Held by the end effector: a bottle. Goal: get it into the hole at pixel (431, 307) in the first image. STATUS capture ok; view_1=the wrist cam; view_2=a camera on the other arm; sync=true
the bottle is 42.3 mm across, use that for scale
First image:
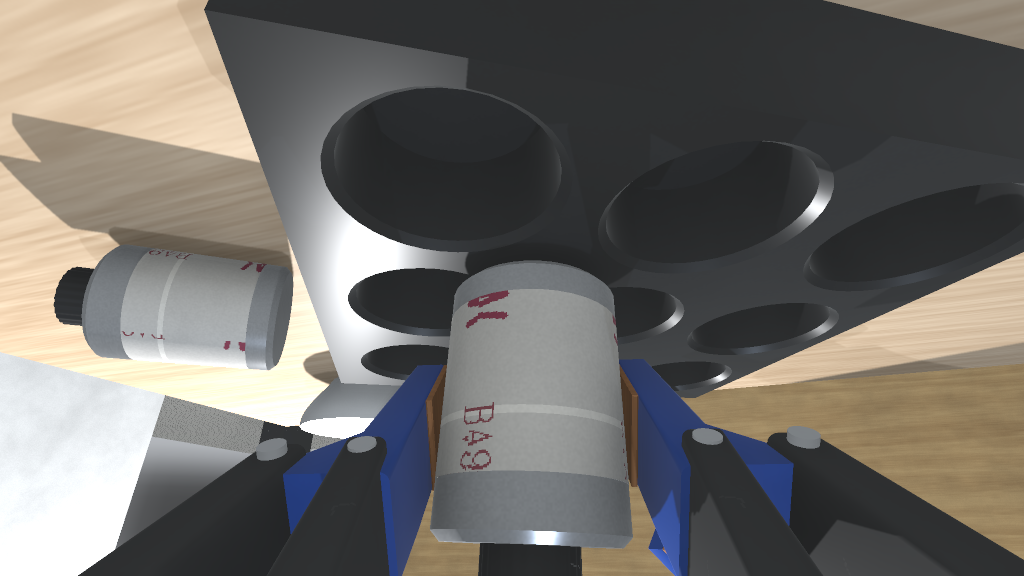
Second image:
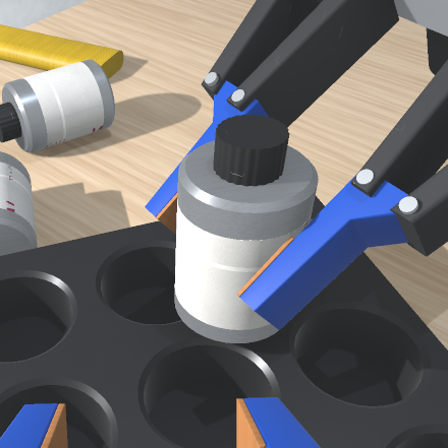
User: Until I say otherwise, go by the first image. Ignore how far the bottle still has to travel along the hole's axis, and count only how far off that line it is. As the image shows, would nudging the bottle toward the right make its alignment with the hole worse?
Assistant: Yes
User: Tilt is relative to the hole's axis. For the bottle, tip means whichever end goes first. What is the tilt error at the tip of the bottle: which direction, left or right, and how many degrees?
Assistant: Right, 3°
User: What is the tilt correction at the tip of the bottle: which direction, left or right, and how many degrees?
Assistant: Left, 3°
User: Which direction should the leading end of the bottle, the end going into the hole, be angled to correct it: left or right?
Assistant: left
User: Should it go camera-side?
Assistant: No.
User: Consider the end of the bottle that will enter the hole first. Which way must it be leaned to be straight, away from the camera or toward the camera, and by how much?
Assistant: Toward the camera, 2°
